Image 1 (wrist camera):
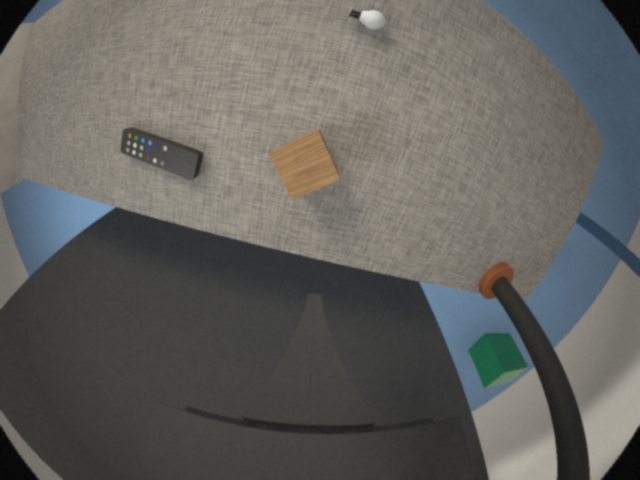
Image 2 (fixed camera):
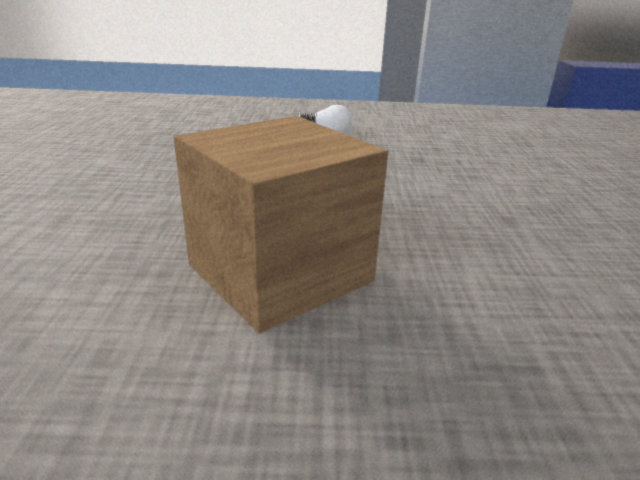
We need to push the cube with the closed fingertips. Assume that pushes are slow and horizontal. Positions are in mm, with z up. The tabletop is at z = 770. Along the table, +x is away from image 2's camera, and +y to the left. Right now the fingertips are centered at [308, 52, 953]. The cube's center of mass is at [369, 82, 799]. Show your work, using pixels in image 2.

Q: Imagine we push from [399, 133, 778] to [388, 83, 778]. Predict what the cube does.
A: Center of mass: [279, 212]
Path: [181, 223] to [282, 236]
Looking along the push, its line passes 19 mm left of the center of mass.
Pushing on the left turns it clockwise.
Answer: It slides, and turns clockwise by about 25° (seen from above).
